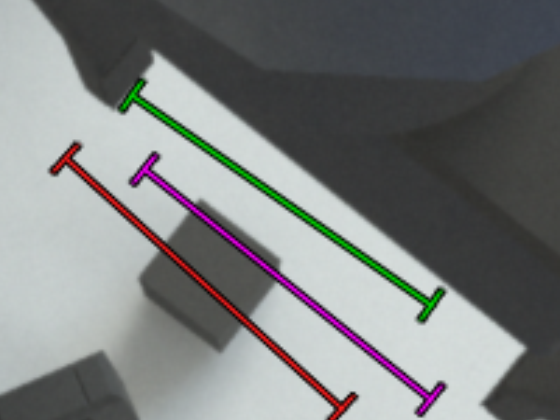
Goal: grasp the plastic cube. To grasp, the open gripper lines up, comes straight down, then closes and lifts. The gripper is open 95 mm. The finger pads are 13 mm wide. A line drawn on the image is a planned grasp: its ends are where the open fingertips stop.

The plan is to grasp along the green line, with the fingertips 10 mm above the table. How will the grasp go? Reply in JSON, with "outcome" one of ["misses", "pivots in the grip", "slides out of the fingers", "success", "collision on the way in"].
{"outcome": "misses"}
